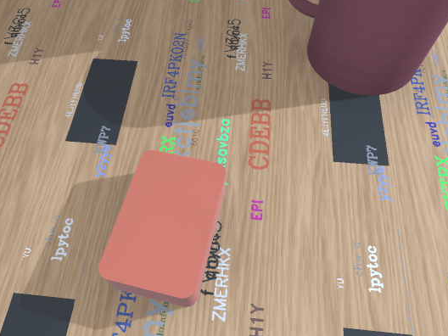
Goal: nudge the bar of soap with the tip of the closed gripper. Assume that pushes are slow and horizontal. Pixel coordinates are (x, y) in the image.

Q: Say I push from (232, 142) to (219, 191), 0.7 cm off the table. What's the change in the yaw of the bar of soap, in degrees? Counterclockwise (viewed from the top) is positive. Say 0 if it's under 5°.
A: -12
